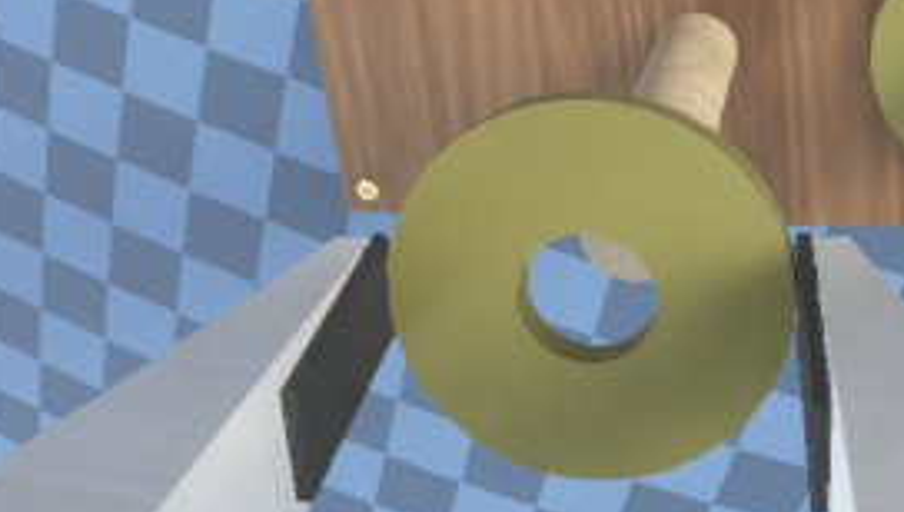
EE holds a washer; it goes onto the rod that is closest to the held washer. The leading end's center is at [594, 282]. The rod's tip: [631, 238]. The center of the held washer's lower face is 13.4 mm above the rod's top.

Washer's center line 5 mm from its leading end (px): [587, 297]
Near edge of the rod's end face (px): [646, 198]
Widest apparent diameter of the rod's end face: 104 px
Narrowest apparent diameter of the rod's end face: 84 px
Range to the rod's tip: 17.0 cm
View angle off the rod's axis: 35°
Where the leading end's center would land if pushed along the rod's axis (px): [618, 221]
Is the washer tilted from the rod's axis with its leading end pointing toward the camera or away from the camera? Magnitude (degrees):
Away, 16°
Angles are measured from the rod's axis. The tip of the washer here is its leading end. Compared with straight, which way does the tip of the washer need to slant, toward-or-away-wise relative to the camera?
Toward the camera
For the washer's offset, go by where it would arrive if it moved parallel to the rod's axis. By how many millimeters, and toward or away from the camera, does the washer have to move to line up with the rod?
2 mm away from the camera.
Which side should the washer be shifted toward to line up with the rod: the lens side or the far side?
the far side
